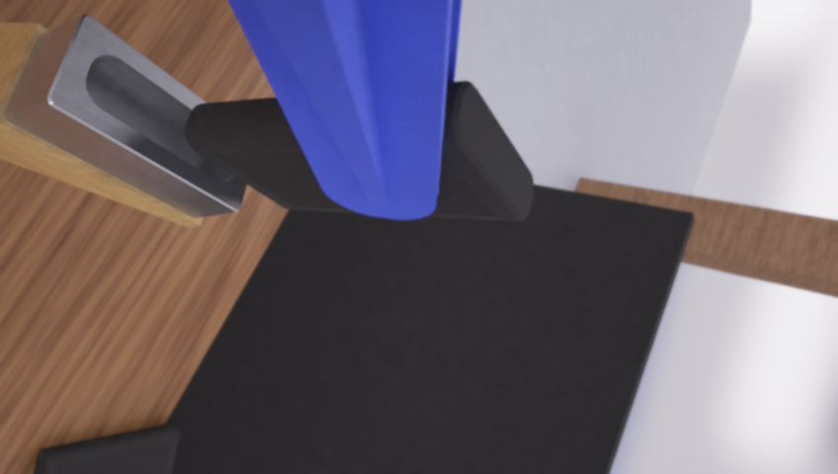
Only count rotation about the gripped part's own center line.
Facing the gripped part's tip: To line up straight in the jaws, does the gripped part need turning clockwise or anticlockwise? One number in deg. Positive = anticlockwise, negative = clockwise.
0

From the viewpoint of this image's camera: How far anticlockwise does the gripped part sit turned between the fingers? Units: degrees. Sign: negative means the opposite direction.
0

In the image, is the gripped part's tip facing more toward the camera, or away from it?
away
